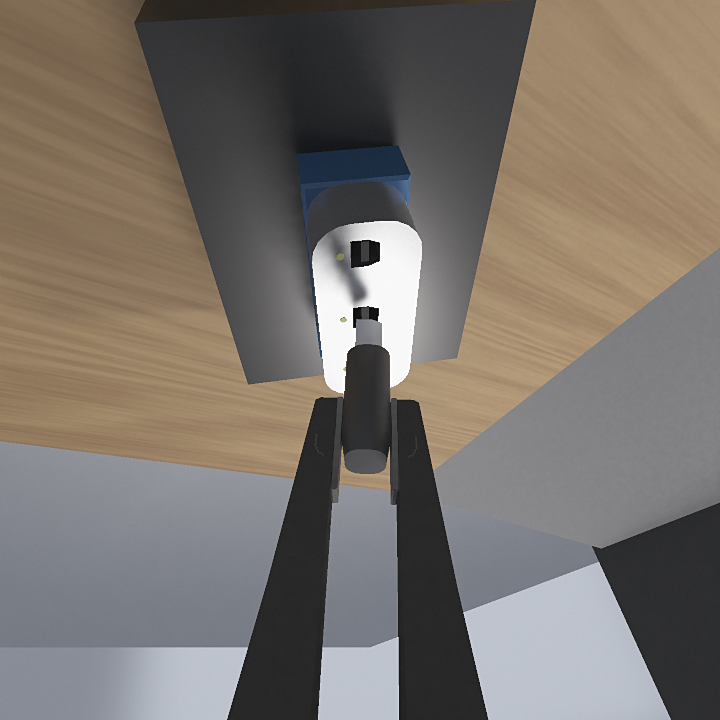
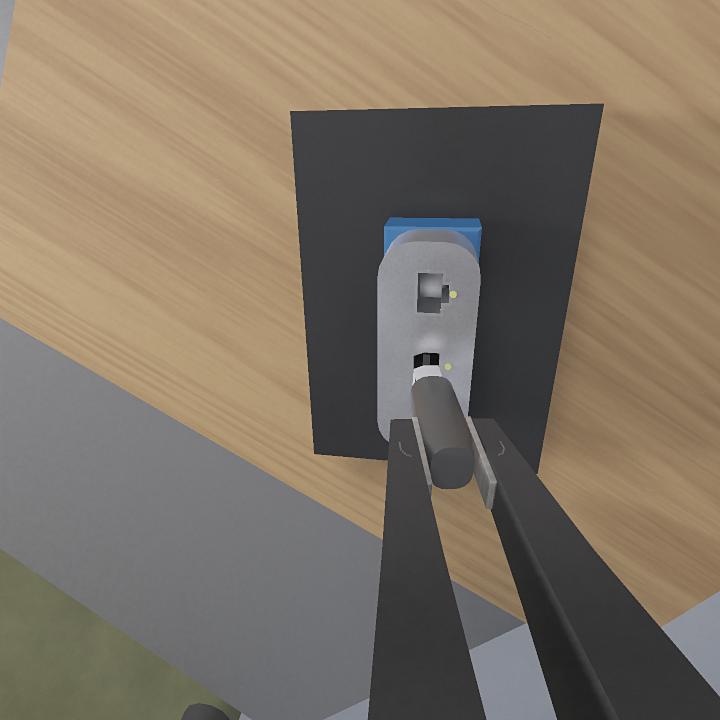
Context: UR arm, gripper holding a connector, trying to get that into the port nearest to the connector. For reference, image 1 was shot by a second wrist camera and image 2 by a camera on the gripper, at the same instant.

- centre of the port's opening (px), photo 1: (365, 316)
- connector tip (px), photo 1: (369, 328)
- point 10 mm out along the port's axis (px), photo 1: (371, 341)
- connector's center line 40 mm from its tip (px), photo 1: (365, 451)
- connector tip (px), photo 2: (425, 376)
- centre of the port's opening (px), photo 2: (426, 365)
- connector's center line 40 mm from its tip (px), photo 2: (449, 460)
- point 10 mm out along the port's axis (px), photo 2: (424, 380)
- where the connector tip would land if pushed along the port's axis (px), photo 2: (425, 368)
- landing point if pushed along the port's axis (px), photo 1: (365, 314)

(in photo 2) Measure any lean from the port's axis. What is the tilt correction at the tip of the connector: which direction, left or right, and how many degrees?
Right, 10°

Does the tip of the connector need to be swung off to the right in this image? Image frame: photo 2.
Yes.

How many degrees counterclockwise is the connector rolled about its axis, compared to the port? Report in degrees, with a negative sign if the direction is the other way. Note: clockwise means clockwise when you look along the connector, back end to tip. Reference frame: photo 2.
-1

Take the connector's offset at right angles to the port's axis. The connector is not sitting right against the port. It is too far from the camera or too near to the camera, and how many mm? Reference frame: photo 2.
Too far from the camera, by 1 mm.
